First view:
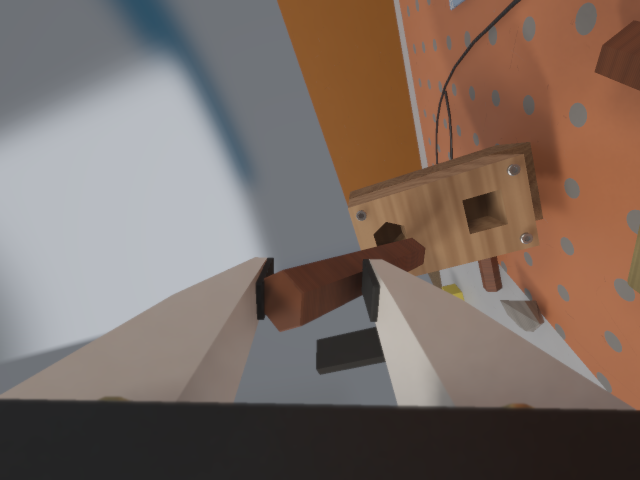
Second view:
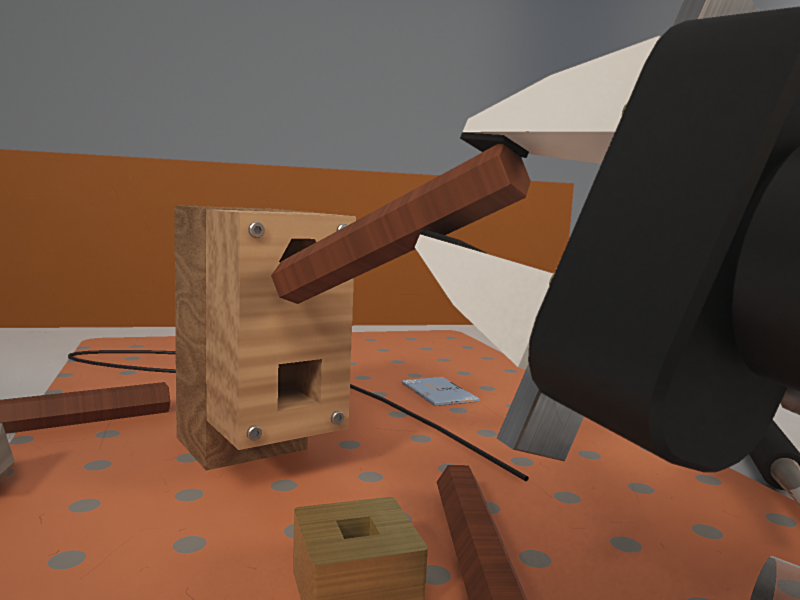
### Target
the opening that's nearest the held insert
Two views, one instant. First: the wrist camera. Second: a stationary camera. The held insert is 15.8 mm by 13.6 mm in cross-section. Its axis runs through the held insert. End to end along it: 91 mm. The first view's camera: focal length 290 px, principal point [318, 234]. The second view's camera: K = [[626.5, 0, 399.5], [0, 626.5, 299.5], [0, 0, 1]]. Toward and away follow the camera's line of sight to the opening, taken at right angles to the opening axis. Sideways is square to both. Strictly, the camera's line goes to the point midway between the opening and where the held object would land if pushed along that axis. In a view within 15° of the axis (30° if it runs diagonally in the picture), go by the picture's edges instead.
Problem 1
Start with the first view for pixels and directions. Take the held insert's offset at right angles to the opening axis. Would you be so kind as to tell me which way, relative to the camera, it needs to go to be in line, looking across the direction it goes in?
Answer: Toward the camera
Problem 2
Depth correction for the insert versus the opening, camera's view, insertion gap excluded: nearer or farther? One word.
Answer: nearer
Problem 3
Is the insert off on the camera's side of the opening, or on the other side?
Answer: the other side
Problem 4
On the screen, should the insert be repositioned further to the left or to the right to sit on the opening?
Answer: It should be repositioned further to the left.
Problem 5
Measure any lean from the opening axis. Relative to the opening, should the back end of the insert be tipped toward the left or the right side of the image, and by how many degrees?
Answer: Toward the right side, 22 degrees
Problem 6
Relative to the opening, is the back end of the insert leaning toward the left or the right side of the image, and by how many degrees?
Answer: Toward the left side, 22 degrees
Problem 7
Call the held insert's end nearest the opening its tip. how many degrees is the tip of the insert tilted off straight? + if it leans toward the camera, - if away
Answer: -22°
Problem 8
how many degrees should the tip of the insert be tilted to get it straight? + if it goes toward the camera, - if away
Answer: +22°
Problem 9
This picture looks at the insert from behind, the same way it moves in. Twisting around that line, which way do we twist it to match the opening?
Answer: Counterclockwise.
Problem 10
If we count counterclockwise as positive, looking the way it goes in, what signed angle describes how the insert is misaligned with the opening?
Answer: -20°
